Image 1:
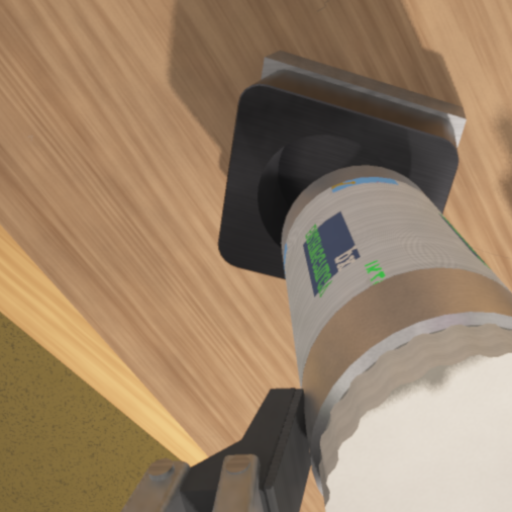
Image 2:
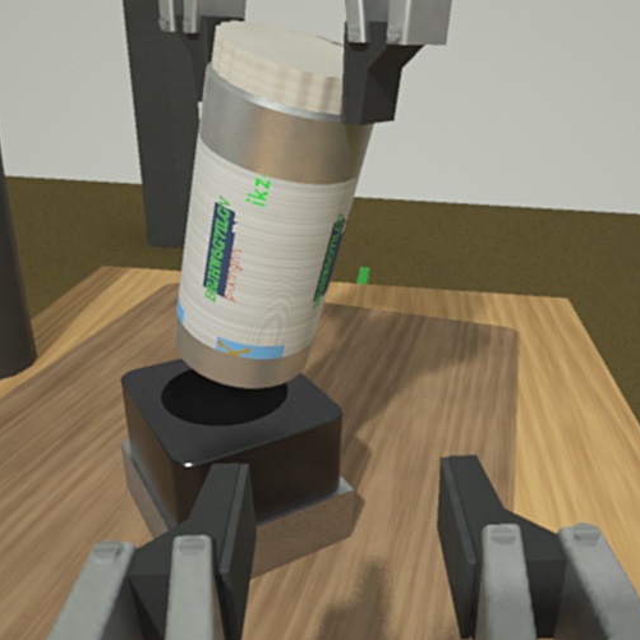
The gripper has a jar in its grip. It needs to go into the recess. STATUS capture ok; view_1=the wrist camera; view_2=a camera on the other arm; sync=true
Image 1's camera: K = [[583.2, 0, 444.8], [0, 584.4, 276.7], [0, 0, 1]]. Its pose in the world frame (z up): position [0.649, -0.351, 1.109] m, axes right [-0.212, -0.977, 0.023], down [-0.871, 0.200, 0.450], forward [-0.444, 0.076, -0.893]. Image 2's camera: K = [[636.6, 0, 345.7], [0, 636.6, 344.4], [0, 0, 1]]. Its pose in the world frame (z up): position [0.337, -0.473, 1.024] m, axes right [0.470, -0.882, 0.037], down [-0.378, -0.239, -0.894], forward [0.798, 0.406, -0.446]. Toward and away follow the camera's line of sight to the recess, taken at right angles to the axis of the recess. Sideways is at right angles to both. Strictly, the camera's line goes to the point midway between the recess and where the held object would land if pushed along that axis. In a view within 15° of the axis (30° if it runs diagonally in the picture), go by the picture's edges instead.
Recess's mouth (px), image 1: (329, 206)
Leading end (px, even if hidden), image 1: (362, 241)
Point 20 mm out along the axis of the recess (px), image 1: (322, 221)
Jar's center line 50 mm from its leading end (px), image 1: (386, 294)
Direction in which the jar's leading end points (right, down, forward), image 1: [-0.29, -0.42, 0.86]
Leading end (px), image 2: (242, 345)
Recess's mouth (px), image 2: (225, 391)
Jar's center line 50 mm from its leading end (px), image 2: (260, 258)
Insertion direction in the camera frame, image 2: [-0.04, 0.89, 0.45]
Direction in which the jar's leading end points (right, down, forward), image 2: [-0.25, 0.78, 0.57]
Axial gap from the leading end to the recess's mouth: 35 mm
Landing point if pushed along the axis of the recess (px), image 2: (244, 406)
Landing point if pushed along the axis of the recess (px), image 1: (369, 212)
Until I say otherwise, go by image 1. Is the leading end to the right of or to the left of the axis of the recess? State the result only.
Right
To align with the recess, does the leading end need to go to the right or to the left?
Left
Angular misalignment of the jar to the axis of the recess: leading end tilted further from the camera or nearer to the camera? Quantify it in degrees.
Further, 7°
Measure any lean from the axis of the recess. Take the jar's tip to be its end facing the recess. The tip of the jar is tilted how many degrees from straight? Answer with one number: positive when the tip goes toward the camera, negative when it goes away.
-7°
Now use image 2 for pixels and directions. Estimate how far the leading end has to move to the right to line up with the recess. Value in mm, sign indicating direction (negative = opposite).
-9
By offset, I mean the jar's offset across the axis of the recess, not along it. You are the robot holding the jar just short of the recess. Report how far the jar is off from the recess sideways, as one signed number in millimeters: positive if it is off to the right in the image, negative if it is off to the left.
+9 mm
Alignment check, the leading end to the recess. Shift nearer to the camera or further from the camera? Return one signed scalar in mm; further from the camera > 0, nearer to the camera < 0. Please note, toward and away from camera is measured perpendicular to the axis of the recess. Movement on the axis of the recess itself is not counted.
+16
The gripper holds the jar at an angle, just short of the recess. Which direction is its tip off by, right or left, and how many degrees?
Left, 11 degrees
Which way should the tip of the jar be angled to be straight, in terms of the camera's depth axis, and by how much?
Toward the camera, 12°
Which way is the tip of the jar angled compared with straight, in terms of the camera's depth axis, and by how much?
Away from the camera, 12°
